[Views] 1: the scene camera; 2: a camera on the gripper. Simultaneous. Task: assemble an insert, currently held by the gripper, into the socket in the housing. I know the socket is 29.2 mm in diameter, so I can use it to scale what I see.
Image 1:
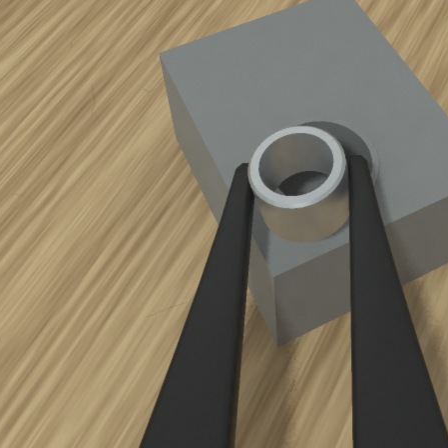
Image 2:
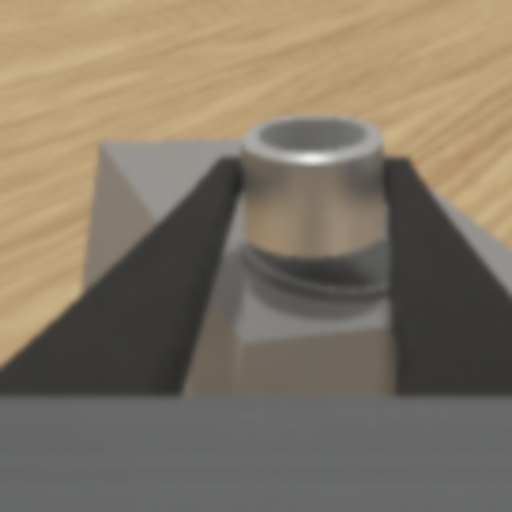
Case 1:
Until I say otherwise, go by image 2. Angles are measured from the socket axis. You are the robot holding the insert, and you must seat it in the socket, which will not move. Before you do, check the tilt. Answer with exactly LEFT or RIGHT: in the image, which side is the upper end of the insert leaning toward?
LEFT
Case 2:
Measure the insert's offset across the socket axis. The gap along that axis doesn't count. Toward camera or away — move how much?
20.7 mm away from the camera.
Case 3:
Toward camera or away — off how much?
20.7 mm toward the camera.
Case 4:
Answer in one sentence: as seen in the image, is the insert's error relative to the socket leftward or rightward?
Its error is leftward.
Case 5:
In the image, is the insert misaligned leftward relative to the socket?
Yes
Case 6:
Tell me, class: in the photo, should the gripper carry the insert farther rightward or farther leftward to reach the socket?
It should carry it farther rightward.
